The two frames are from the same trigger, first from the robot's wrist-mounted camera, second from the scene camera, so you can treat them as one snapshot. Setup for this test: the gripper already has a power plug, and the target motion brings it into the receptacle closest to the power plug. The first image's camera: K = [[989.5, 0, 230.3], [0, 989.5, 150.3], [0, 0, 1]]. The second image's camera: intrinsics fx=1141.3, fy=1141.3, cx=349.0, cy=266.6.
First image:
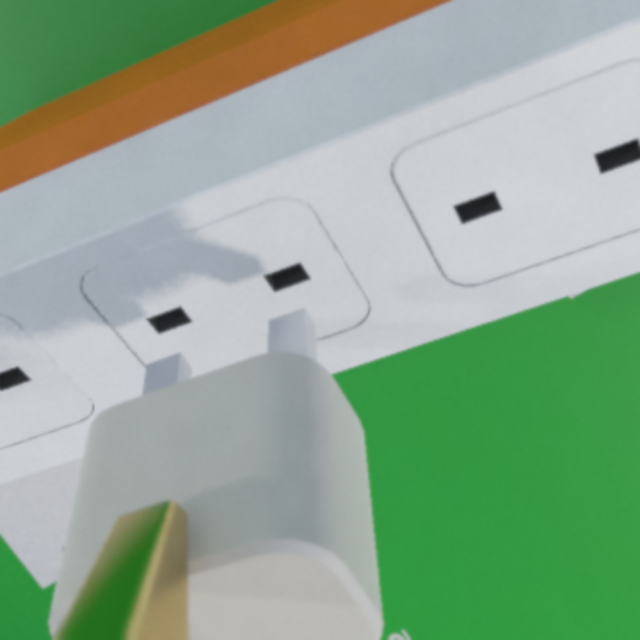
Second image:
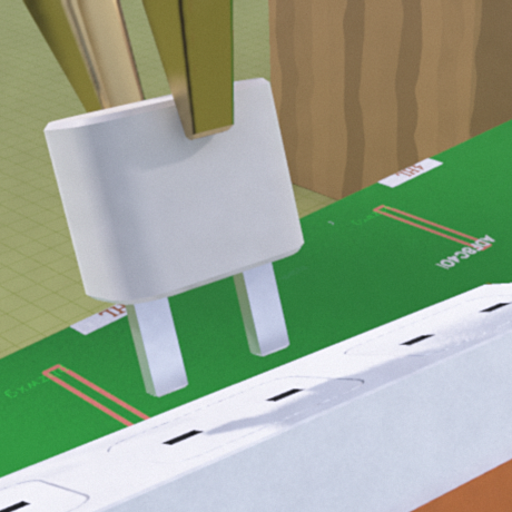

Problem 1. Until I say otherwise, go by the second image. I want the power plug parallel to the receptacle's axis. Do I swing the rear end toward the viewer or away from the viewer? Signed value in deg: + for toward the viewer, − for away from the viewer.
-6
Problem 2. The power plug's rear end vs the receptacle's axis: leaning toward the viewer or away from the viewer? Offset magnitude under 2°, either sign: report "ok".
toward
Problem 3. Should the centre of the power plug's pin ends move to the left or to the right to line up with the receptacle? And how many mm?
0 mm
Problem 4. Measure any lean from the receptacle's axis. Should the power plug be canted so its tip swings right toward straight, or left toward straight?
Right
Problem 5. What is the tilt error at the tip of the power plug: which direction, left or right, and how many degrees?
Left, 3°
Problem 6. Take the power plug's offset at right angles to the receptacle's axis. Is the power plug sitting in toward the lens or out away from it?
out
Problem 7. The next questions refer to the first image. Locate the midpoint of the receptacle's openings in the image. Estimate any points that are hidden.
(227, 299)
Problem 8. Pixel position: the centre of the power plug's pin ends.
(229, 342)
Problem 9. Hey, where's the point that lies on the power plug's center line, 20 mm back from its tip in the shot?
(224, 439)
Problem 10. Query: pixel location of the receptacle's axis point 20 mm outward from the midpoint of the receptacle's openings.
(229, 396)
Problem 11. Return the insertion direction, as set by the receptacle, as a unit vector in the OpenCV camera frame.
[-0.02, -0.61, 0.79]
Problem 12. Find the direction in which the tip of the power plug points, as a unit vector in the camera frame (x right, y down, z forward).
[0.04, -0.53, 0.85]
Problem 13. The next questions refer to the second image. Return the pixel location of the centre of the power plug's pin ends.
(220, 370)
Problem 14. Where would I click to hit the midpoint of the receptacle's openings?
(235, 415)
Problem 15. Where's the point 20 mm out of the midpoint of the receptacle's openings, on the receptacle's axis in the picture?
(204, 311)
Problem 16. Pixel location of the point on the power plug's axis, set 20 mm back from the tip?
(196, 265)
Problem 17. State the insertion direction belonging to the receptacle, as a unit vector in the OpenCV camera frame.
[0.26, 0.96, 0.11]
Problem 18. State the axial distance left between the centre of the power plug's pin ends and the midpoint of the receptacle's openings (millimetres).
9
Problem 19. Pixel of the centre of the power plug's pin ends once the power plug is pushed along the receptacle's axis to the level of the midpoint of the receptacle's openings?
(233, 414)
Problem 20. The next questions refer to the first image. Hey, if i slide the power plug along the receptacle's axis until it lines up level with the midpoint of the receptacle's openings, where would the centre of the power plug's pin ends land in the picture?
(228, 303)
